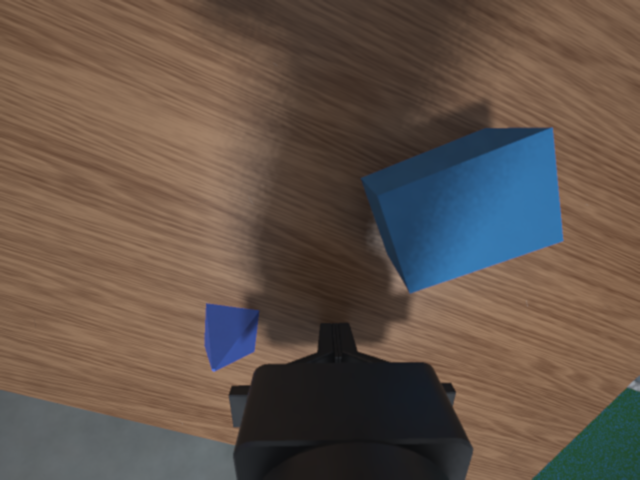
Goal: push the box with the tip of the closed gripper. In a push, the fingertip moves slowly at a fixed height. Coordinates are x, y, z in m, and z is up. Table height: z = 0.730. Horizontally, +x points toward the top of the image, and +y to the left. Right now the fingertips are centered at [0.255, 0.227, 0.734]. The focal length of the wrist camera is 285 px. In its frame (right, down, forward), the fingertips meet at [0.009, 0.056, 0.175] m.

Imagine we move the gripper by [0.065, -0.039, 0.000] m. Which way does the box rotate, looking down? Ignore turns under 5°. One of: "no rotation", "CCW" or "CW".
no rotation
